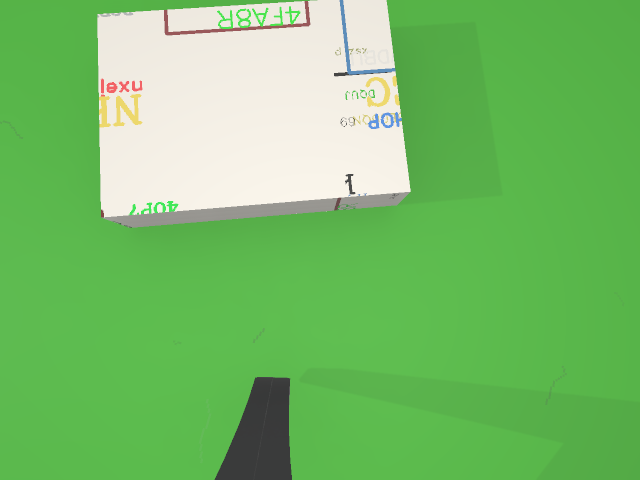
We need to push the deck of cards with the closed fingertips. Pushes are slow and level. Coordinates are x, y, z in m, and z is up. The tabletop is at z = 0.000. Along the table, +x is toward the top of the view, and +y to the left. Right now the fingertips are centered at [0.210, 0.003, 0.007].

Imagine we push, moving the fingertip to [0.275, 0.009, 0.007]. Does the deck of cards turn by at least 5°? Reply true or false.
false
